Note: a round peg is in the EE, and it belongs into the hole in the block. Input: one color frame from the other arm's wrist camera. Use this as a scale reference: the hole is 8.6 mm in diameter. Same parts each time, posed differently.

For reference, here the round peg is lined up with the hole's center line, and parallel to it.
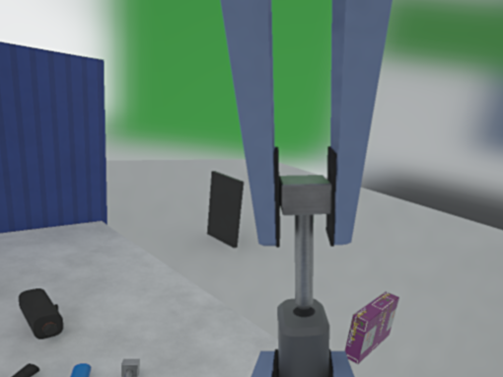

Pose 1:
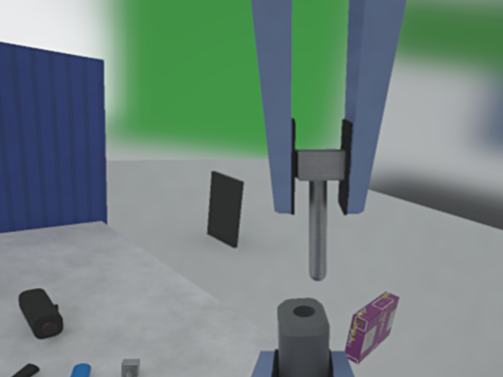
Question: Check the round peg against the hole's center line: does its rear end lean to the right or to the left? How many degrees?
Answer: 0 degrees

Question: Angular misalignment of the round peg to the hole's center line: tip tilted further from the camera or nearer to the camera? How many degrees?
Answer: nearer, 6 degrees

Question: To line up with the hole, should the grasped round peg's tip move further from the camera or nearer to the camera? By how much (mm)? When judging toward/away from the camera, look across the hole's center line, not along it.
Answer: nearer, 6 mm

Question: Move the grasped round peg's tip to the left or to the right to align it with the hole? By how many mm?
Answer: left, 5 mm
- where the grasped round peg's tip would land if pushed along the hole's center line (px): (317, 303)
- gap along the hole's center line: 10 mm

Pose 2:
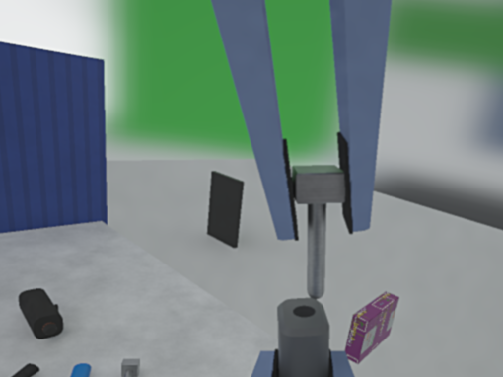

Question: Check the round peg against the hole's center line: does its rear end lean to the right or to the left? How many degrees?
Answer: 0 degrees

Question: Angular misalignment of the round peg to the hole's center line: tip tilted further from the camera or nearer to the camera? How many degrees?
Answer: 0 degrees

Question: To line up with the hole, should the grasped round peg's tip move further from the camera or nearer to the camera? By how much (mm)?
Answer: nearer, 2 mm

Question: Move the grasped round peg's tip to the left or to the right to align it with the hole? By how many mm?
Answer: left, 4 mm
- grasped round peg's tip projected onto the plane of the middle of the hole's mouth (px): (315, 308)
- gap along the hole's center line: 4 mm

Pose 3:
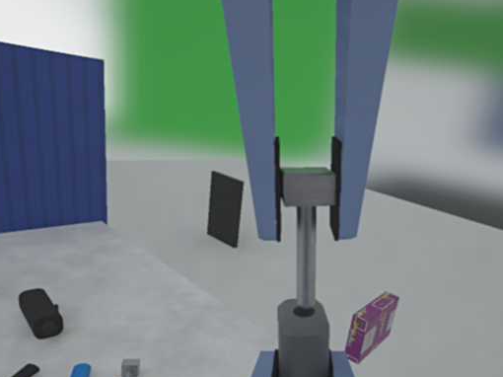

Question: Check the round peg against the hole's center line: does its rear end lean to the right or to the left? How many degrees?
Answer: 0 degrees

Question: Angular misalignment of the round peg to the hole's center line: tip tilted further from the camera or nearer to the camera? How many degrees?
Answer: nearer, 2 degrees

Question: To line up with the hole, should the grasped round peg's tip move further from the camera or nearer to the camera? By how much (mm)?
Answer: further, 6 mm

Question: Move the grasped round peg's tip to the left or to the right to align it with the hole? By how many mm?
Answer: left, 1 mm
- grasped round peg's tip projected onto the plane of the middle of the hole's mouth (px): (305, 320)
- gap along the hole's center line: 5 mm

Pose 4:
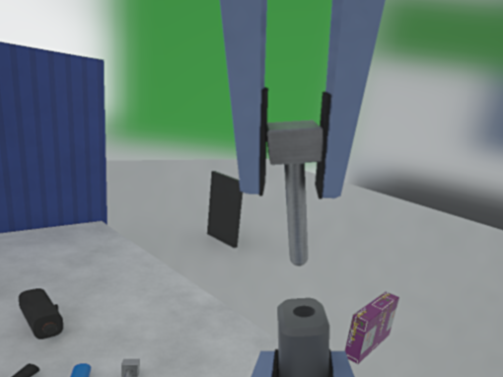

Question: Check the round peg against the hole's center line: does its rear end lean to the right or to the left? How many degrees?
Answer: left, 2 degrees

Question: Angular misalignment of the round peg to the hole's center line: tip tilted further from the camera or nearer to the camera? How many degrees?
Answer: further, 5 degrees

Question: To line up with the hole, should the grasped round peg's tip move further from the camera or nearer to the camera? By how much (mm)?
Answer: 0 mm

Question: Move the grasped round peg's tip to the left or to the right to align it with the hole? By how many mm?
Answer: right, 2 mm
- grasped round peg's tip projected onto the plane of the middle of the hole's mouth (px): (299, 311)
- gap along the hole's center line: 19 mm

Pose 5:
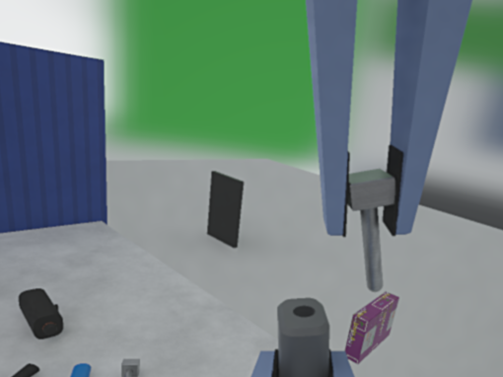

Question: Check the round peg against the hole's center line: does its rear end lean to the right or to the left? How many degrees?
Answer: left, 8 degrees

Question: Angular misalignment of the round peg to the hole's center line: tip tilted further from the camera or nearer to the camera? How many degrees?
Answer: further, 4 degrees

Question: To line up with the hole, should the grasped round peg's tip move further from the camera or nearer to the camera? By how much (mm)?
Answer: nearer, 19 mm

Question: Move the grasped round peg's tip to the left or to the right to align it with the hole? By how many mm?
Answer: left, 28 mm
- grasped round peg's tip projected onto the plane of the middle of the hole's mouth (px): (375, 291)
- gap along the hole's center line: 0 mm

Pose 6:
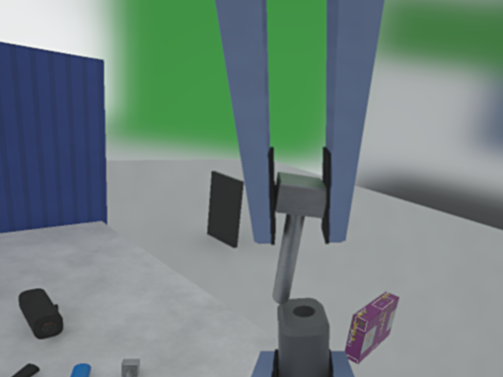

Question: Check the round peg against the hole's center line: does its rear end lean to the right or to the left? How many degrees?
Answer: right, 10 degrees

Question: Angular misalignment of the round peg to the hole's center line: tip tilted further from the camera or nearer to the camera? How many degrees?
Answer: further, 3 degrees

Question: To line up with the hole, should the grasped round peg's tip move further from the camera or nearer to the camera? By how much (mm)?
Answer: nearer, 5 mm

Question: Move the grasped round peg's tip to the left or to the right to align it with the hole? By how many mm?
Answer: right, 9 mm
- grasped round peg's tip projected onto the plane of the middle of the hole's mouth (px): (279, 305)
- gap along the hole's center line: 1 mm

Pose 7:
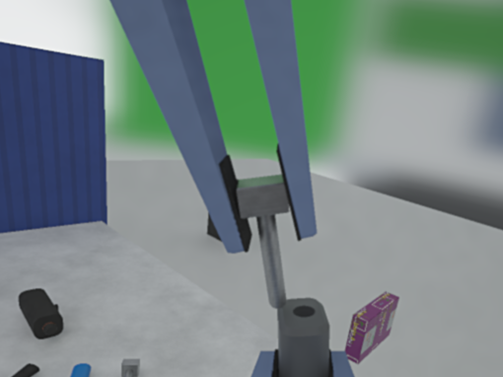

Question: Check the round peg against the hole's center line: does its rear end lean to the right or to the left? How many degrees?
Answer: left, 6 degrees

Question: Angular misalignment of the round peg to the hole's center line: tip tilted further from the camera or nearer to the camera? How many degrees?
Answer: 0 degrees

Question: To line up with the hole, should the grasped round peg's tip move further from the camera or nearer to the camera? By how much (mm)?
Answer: nearer, 2 mm

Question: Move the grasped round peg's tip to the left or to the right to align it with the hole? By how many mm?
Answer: right, 10 mm
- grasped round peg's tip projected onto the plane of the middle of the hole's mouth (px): (278, 309)
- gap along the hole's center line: 1 mm
